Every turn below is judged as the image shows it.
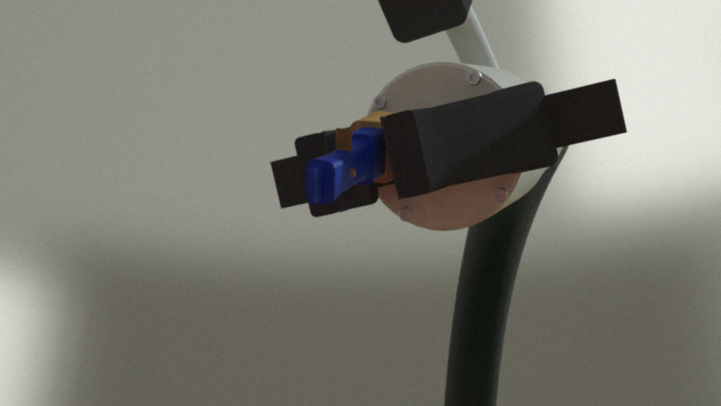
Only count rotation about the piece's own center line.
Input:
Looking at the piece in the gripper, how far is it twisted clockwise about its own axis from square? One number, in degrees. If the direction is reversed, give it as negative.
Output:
18
